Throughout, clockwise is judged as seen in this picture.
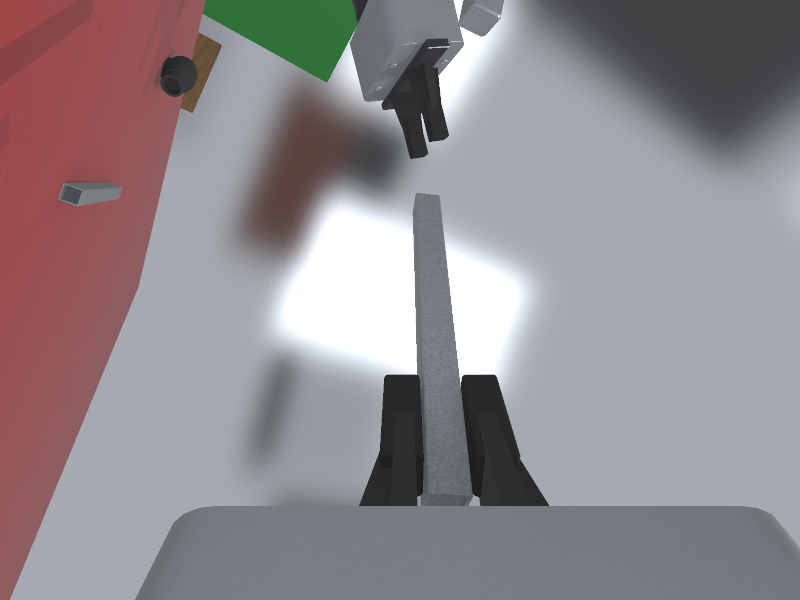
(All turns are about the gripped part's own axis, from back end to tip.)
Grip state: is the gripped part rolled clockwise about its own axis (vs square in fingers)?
yes

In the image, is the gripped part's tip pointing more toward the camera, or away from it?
away

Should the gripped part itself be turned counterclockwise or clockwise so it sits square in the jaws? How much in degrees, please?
7 degrees counterclockwise
